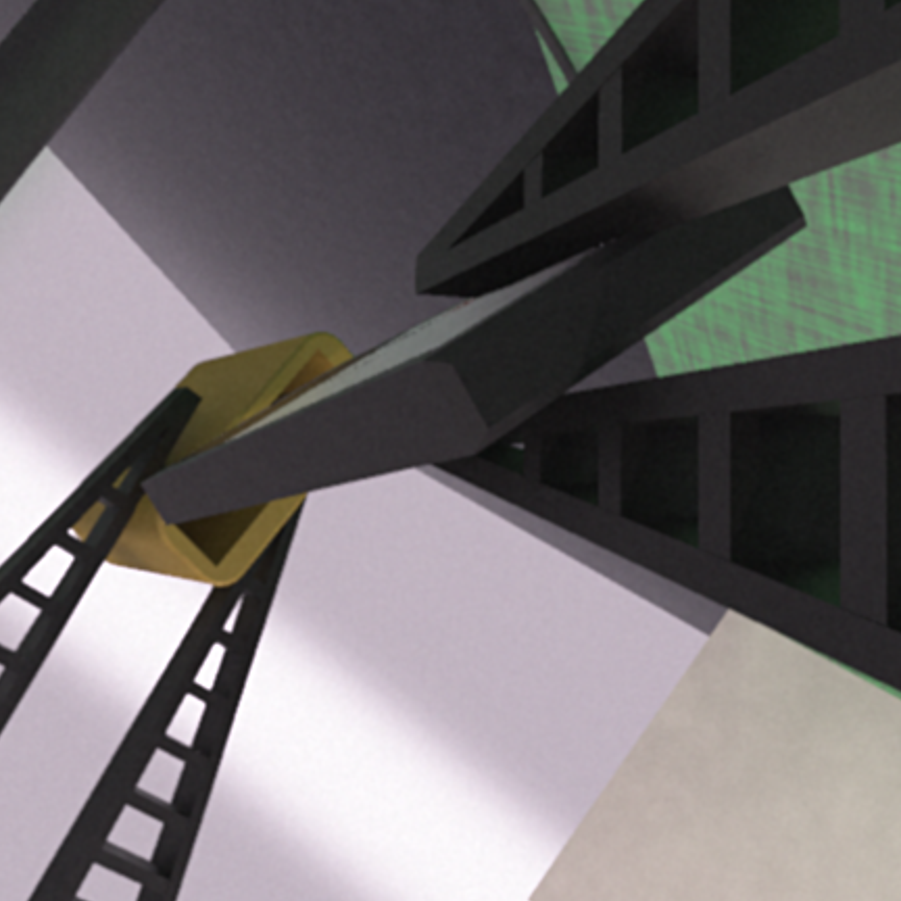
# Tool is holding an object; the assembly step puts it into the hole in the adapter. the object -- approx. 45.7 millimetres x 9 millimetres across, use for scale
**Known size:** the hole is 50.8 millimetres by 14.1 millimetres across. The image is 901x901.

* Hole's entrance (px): [269, 454]
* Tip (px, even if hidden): [251, 444]
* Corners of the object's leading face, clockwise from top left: [149, 487], [330, 377], [345, 404], [166, 515]
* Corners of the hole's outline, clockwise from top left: [318, 348], [358, 394], [216, 567], [169, 521]
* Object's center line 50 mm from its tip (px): [356, 400]
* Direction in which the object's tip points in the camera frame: [-0.37, 0.10, 0.92]
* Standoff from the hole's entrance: 15.8 mm
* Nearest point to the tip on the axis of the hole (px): [306, 452]
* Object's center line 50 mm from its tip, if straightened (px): [403, 431]
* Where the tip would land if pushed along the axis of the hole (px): [216, 446]
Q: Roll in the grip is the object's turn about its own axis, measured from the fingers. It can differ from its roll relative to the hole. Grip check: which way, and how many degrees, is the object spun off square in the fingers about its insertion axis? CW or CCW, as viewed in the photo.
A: CCW 31°
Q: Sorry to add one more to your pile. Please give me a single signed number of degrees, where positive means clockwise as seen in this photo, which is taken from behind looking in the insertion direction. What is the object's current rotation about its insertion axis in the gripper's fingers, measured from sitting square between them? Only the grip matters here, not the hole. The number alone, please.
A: -31
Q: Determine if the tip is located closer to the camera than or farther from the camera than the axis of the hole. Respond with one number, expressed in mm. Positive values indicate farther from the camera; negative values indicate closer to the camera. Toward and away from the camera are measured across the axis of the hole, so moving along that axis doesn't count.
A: -12.1
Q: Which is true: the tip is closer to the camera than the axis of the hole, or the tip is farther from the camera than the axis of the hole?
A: Closer
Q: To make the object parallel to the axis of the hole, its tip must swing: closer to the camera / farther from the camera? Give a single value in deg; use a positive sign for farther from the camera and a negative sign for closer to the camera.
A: -9
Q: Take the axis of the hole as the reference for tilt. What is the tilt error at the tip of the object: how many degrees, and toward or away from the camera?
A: 9° away from the camera
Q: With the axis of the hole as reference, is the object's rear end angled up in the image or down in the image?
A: Up
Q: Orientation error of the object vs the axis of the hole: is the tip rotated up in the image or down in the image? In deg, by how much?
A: Down, 6 degrees
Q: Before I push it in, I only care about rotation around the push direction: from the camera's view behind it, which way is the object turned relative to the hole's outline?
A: Clockwise
